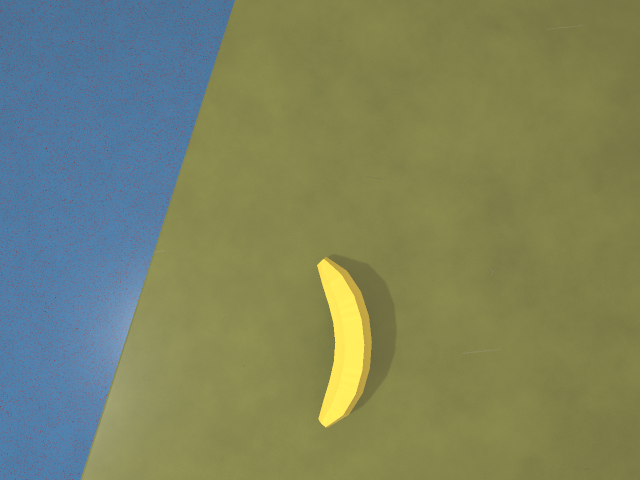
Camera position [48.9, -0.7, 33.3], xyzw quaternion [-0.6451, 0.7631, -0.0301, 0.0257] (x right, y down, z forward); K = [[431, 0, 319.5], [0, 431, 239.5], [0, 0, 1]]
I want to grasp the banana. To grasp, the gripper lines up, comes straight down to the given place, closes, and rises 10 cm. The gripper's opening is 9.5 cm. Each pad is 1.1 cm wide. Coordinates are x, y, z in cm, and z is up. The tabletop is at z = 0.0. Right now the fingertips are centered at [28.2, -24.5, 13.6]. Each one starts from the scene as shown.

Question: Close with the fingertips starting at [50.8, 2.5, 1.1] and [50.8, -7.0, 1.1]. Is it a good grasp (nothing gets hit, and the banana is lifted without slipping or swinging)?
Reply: No.

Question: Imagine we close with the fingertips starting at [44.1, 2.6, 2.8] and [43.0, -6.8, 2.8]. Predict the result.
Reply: The fingers miss it, and close on air.

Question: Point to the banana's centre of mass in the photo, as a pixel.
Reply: [346, 342]

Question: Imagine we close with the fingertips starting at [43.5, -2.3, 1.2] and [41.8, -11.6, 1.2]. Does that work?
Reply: No

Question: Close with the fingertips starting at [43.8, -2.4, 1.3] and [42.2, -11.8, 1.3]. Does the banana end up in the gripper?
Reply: No

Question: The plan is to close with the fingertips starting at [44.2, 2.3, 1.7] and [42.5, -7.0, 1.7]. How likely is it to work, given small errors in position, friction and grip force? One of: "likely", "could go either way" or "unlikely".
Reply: could go either way
